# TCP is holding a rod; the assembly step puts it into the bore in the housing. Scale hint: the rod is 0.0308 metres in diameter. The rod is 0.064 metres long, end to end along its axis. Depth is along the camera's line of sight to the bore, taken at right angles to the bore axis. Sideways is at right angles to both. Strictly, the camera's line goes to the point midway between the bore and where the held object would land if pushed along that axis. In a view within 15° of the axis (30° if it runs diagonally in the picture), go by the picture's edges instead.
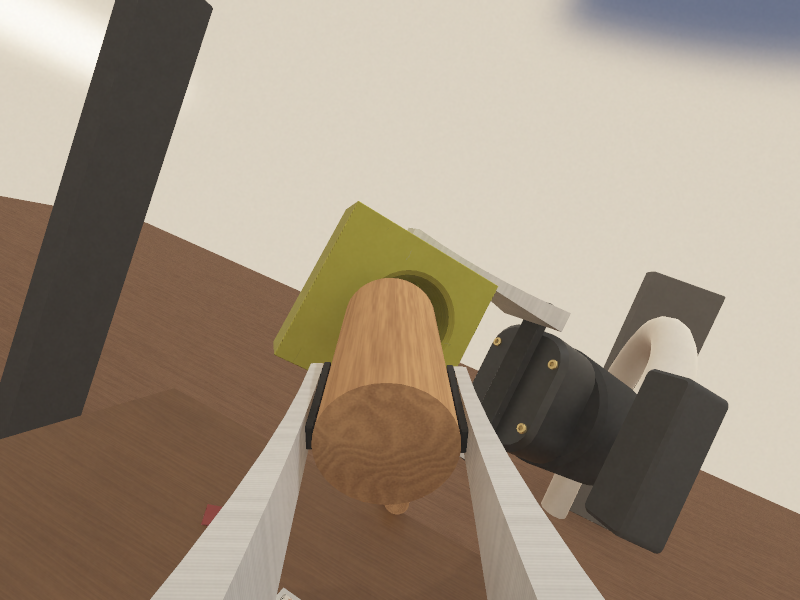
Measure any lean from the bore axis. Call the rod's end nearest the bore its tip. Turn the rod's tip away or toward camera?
toward
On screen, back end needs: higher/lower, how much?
Higher, 21.8°
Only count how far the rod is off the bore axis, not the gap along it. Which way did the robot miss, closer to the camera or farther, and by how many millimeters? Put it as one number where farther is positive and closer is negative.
-10 mm
